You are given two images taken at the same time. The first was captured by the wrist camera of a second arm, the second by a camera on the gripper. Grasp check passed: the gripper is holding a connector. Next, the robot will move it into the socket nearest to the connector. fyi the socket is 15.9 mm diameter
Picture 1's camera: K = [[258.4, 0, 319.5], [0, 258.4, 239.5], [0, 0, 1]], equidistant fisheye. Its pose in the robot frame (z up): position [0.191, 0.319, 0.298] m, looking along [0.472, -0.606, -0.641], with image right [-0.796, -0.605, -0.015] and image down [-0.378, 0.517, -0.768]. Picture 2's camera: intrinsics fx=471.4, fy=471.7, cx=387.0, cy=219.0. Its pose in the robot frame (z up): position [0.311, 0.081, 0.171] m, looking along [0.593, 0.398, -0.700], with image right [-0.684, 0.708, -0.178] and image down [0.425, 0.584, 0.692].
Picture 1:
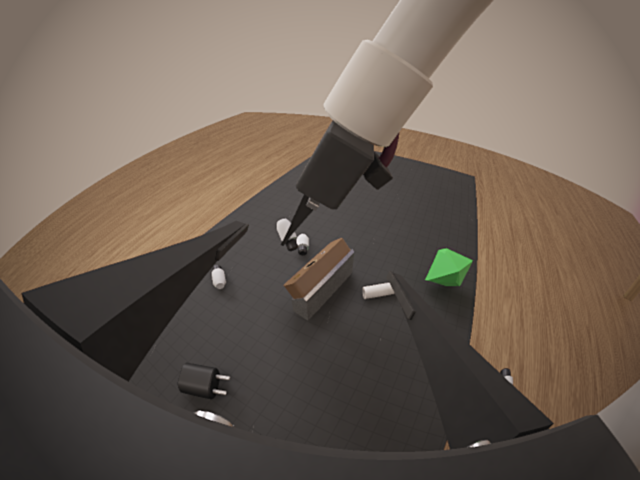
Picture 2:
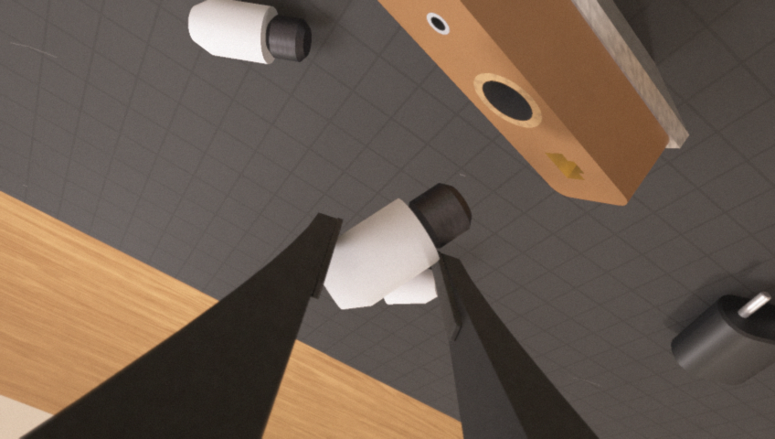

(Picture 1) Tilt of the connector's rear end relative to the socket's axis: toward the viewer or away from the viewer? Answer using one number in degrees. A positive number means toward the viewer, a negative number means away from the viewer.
-16
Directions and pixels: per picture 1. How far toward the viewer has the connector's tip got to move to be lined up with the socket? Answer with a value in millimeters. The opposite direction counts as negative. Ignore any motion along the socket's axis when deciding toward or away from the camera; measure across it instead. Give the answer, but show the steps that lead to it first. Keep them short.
Picture 1: tip at (293, 249), socket at (310, 264)
Picture 2: tip at (460, 201), socket at (506, 101)
Let g be the gap along the axis, d the offset away from picture 1's camera, and s the offset to the right in picture 1
s ≈ -7.2 mm
In picture 1 it looks 27.7 mm out along the axis: 0.98 g + 0.2 d = 27.7
In picture 2 it looks 6.1 mm across the axis (right is positive): -0.86 d - 0.52 s = 6.1
Solving: g = 28.8 mm, d = -2.7 mm
Answer: -2.7
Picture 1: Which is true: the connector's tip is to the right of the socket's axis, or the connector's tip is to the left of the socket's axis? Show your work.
Tip at (293, 249), socket at (310, 264)
Gap along the axis ≈ 28.8 mm
Pushed straight in, it lands at (306, 267)
Its miss has a component of 5.4 px to the left
Scale that way ≈ 0.75 px/mm
Offset = 5.4 / 0.75 = 7.2 mm
Answer: left
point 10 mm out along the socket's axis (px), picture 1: (306, 258)
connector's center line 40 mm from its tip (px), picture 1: (282, 222)
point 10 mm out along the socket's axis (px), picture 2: (485, 129)
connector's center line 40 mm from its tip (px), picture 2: (336, 283)
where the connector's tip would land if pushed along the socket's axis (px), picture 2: (520, 120)
